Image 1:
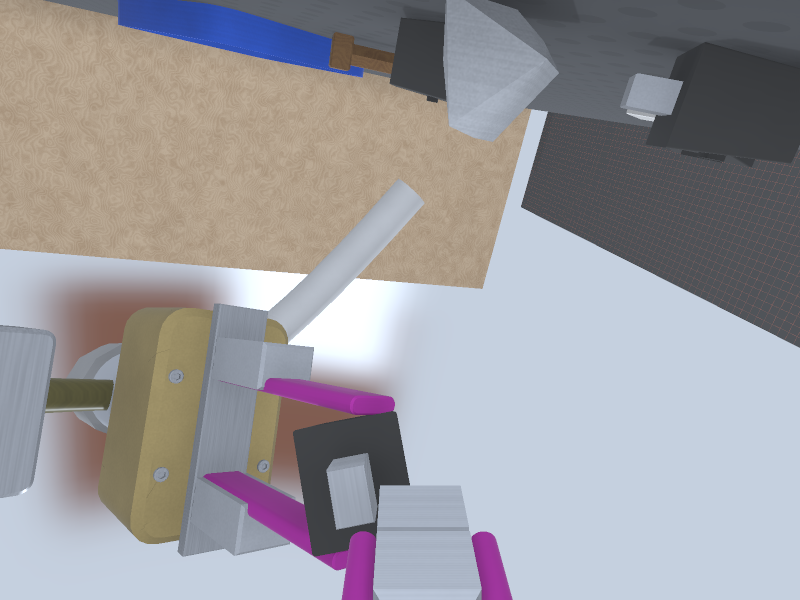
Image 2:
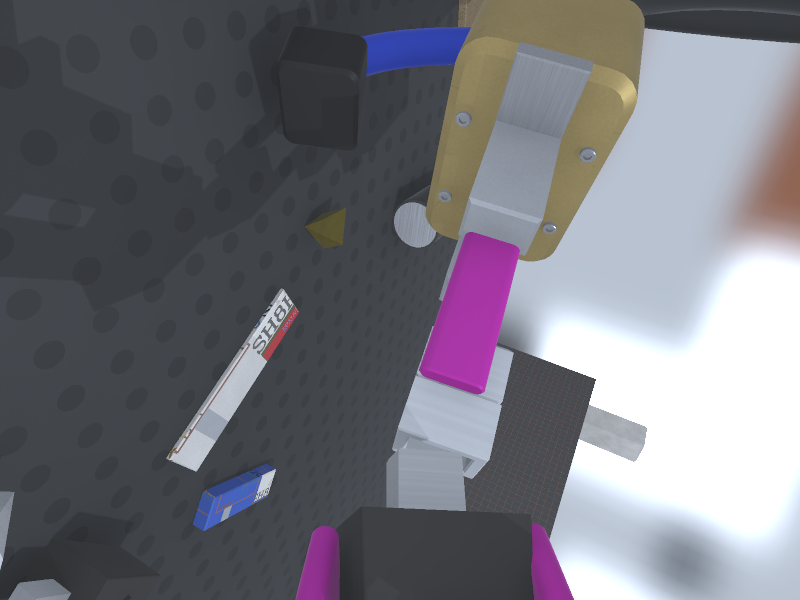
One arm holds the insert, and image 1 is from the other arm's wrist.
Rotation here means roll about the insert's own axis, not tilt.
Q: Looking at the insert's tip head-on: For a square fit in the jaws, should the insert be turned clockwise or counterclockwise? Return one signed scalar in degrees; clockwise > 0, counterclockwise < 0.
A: 17
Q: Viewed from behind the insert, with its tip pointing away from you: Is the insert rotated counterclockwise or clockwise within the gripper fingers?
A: Clockwise
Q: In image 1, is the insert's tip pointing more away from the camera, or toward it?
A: Toward
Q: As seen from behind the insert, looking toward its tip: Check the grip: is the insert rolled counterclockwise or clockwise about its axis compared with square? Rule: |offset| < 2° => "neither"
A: Clockwise
